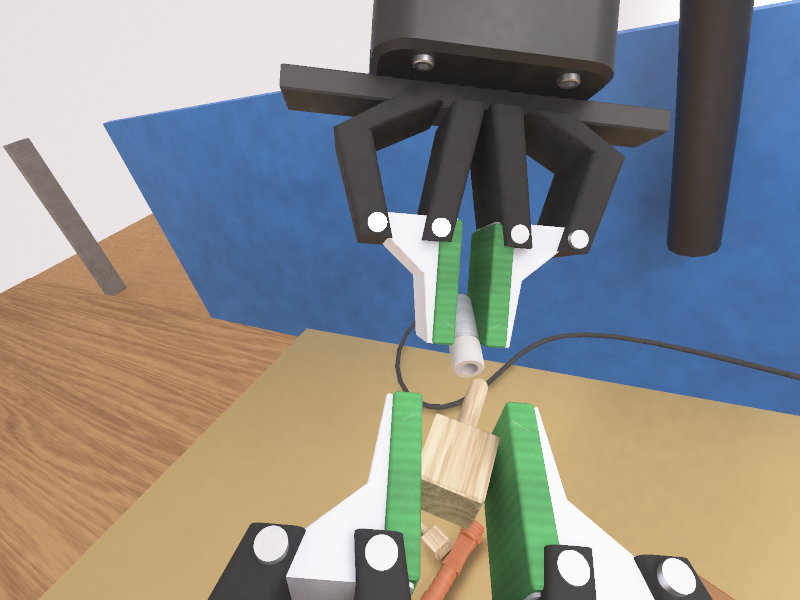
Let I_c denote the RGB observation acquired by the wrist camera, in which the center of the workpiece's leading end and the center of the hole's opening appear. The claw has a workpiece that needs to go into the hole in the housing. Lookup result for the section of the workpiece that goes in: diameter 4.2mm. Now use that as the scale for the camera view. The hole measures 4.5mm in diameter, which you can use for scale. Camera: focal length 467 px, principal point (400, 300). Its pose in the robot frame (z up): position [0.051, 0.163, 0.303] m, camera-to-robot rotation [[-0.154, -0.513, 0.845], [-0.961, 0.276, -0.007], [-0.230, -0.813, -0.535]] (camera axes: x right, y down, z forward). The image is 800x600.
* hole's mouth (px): (468, 369)
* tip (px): (480, 380)
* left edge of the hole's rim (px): (459, 370)
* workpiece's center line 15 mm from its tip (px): (463, 436)
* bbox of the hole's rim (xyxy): [459, 363, 477, 374]
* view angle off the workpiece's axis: 51°
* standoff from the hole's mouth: 7.6 mm
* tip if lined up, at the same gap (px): (473, 395)
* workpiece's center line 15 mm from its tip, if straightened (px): (492, 442)
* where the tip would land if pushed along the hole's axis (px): (475, 353)

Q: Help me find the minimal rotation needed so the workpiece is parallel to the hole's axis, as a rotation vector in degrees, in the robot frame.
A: [-6, -8, 21]

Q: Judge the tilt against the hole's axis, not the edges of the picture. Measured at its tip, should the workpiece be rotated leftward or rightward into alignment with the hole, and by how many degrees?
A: Leftward, 22°

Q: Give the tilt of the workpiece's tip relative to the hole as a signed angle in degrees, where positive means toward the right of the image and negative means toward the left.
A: +22°

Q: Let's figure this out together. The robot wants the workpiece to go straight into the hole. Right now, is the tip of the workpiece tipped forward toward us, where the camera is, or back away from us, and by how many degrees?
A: Back away from us, 9 degrees.

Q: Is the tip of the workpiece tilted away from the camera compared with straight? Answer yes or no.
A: yes

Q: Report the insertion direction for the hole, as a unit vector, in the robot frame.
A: [0.96, -0.16, 0.22]

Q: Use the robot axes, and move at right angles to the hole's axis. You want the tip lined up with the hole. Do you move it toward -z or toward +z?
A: -z

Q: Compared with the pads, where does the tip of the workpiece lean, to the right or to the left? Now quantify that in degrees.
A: 18° right

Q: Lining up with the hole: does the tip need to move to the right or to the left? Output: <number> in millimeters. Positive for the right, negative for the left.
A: -2.1

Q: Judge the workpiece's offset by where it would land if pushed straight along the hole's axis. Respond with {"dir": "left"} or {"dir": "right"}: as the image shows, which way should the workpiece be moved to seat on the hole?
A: {"dir": "left"}

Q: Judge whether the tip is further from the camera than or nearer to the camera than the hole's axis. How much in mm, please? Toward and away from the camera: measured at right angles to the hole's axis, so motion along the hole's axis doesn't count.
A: 5.7 mm nearer

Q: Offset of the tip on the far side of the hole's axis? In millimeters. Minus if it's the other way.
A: -5.7
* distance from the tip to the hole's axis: 6.1 mm
